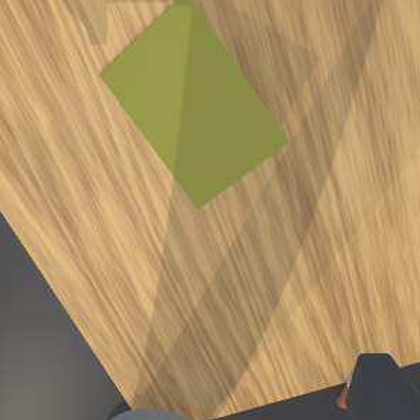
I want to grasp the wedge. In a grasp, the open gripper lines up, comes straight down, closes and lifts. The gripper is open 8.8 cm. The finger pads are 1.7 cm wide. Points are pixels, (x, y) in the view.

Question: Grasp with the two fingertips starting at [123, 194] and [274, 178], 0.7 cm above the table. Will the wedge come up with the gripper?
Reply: No
